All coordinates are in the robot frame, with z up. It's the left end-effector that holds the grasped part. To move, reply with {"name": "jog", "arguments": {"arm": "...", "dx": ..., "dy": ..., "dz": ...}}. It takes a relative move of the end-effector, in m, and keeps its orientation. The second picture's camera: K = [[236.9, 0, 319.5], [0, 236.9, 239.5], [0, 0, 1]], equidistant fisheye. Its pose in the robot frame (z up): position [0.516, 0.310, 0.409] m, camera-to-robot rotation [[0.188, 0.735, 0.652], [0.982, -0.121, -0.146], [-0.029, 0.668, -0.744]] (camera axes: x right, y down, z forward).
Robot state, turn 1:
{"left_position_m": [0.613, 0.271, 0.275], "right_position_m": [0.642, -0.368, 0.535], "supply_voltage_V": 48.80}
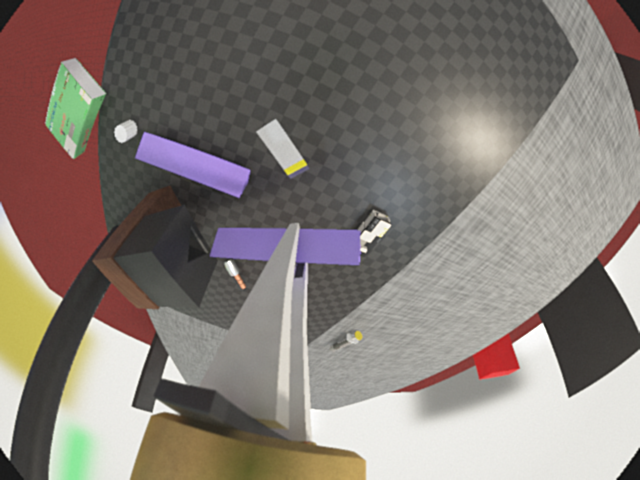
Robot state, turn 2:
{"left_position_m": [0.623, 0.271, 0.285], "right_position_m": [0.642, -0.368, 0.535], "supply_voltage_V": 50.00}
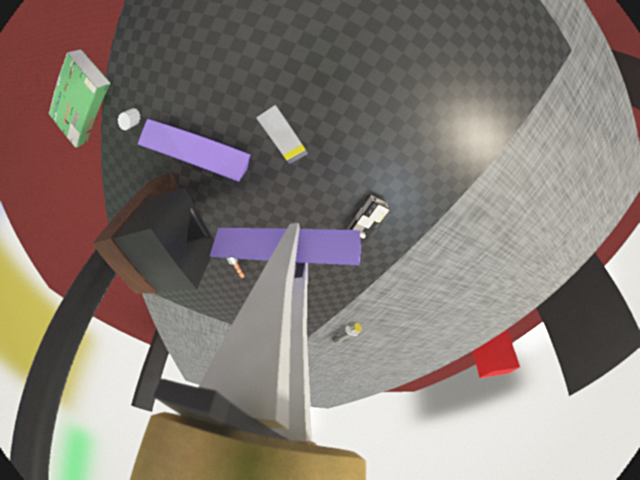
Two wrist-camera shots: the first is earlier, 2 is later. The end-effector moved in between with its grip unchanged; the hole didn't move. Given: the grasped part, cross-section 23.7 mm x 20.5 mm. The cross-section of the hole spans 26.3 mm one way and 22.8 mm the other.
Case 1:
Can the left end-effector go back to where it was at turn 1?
{"name": "jog", "arguments": {"arm": "left", "dx": -0.010, "dy": 0.000, "dz": -0.010}}

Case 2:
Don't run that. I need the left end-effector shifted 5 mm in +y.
{"name": "jog", "arguments": {"arm": "left", "dx": 0.000, "dy": 0.005, "dz": 0.000}}

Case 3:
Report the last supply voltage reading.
50.00 V
